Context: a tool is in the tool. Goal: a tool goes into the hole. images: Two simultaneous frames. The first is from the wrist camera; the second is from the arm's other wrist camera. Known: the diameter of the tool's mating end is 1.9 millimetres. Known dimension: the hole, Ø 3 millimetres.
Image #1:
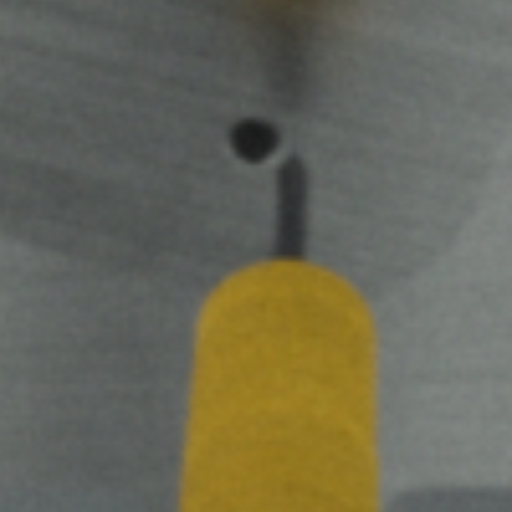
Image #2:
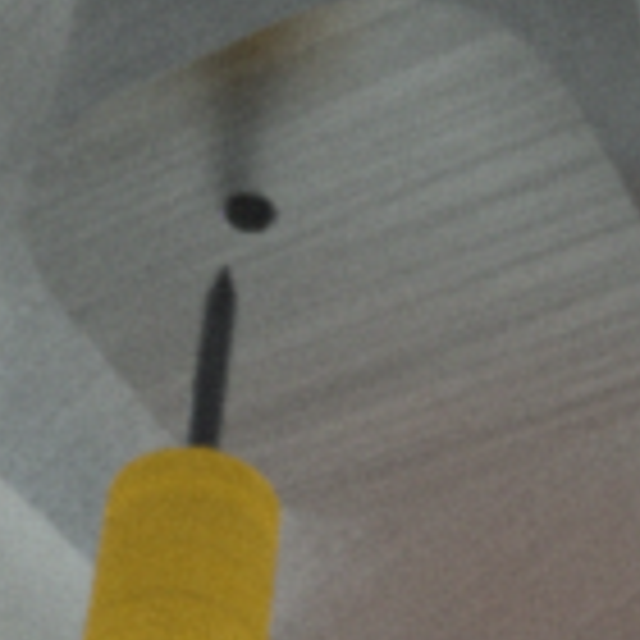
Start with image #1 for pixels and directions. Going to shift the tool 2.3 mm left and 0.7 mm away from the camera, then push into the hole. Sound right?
Yes. It's already straight, so go ahead.
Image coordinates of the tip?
(294, 152)
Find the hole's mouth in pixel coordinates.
(253, 143)
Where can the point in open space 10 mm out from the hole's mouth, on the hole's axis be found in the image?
(247, 231)
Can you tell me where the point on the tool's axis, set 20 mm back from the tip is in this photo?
(285, 347)
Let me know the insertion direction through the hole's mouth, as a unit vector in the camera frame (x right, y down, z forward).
[0.02, -0.48, 0.88]
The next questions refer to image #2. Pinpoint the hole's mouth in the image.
(249, 215)
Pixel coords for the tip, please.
(225, 267)
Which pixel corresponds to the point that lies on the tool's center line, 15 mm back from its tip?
(201, 452)
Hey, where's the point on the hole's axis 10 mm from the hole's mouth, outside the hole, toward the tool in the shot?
(235, 331)
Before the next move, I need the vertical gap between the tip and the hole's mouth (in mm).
2.2
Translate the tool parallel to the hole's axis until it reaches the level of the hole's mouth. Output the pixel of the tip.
(228, 243)
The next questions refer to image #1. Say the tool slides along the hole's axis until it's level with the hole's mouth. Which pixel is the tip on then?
(295, 134)
